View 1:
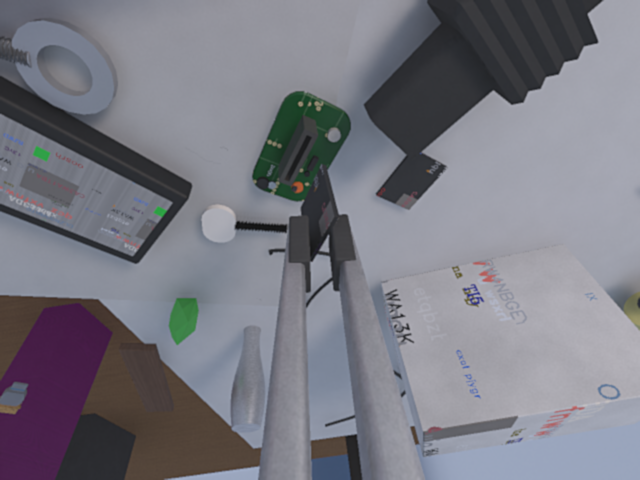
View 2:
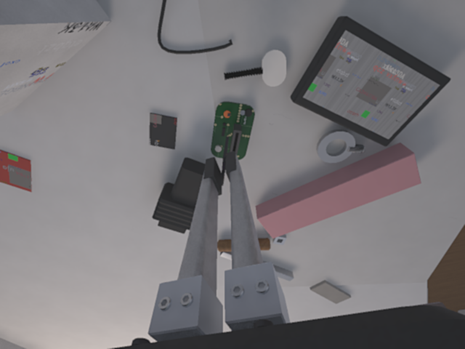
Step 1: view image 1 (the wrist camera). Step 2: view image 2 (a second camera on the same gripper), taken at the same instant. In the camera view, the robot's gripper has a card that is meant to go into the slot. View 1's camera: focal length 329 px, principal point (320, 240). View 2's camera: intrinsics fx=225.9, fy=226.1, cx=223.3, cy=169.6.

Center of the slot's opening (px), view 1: (297, 159)
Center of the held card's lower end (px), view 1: (312, 187)
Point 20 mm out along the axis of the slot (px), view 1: (299, 185)
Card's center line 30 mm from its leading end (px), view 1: (321, 236)
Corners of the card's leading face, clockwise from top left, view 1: (321, 163), (326, 165), (304, 208), (300, 207)
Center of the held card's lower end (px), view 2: (226, 149)
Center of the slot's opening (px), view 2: (235, 145)
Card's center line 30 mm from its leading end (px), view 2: (223, 170)
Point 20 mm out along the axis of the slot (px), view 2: (235, 157)
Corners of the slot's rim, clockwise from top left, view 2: (235, 132), (239, 132), (234, 157), (231, 157)
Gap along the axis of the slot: 14.0 mm
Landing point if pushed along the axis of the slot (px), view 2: (226, 141)
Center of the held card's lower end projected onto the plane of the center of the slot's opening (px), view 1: (310, 169)

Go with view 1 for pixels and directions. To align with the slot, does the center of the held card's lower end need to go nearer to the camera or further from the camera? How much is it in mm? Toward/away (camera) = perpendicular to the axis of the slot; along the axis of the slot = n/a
Nearer, 5.9 mm

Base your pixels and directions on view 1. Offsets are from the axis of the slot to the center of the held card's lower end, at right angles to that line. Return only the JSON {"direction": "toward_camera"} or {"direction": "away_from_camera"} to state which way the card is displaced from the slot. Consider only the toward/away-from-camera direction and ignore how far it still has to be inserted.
{"direction": "away_from_camera"}

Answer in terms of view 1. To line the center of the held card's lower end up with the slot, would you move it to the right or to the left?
Left

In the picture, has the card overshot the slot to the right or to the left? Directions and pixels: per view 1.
It has overshot to the right.

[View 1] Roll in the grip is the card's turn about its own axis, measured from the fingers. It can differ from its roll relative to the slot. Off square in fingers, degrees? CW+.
+23°

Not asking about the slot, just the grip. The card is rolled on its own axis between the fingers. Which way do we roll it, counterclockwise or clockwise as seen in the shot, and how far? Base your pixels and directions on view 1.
Counterclockwise, 23°

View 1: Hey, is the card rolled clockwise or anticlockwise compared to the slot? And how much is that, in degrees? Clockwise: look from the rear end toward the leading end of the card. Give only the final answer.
Anticlockwise, 4°

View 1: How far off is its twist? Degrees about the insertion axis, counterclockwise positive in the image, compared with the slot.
+4

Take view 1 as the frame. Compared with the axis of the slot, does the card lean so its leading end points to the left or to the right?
Left

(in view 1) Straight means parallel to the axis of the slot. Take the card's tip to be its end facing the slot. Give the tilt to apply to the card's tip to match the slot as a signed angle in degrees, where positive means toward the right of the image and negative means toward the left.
+2°

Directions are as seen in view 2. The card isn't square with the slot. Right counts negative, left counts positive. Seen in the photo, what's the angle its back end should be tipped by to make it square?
-2°

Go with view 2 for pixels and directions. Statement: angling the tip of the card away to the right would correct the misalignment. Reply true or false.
false
